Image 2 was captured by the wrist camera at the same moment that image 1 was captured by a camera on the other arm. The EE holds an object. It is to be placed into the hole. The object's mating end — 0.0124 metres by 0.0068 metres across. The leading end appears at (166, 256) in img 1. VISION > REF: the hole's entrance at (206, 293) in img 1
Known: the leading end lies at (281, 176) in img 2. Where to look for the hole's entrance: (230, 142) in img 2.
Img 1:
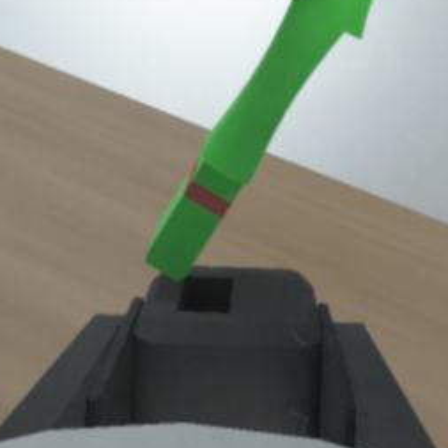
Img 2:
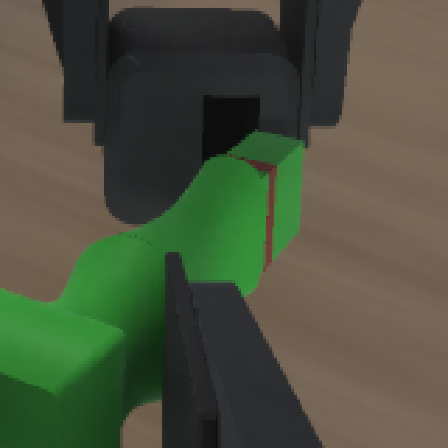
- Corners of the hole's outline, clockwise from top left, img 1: (184, 276), (233, 278), (230, 313), (175, 311)
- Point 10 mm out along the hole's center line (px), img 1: (208, 228)
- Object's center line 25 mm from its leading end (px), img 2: (208, 245)
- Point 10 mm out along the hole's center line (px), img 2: (239, 176)
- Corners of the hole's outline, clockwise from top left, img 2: (203, 95), (260, 96), (256, 187), (200, 186)
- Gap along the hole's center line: 4.6 mm
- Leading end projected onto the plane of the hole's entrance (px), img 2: (276, 160)
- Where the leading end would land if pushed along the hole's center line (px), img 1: (165, 285)
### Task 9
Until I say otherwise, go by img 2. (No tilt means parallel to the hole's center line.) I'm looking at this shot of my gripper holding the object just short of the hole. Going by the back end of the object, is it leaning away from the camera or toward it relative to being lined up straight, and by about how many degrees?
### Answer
Toward the camera, 16°
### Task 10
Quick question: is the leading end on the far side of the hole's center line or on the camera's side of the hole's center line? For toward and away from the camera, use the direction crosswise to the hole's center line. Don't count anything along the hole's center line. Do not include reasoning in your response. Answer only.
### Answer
Far side
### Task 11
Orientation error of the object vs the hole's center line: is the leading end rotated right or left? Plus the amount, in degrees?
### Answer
26° right
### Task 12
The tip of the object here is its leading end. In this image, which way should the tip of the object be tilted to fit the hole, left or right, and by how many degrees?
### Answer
Left, 26 degrees
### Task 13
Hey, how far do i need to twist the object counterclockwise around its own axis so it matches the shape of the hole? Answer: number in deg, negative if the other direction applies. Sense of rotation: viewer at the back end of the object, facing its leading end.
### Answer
0
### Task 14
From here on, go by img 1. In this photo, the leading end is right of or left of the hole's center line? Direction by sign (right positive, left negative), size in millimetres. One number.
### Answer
-6.3
